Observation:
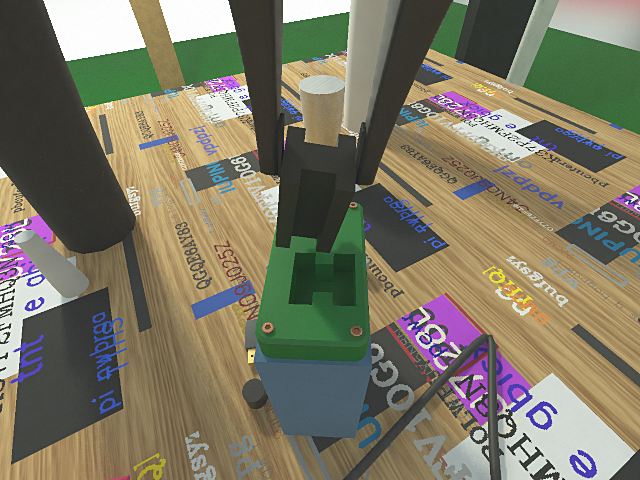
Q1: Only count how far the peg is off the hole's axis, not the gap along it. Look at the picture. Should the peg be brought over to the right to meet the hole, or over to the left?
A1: right
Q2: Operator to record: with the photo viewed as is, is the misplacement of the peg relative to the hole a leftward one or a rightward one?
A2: Leftward
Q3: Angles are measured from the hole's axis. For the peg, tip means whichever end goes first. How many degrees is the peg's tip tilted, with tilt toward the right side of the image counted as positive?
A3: -9°
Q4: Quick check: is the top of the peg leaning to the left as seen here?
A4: No.
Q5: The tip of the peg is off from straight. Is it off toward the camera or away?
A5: away
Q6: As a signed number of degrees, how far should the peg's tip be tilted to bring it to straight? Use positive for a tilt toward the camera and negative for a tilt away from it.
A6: +16°
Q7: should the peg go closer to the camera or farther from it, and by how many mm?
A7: closer to the camera, 23 mm
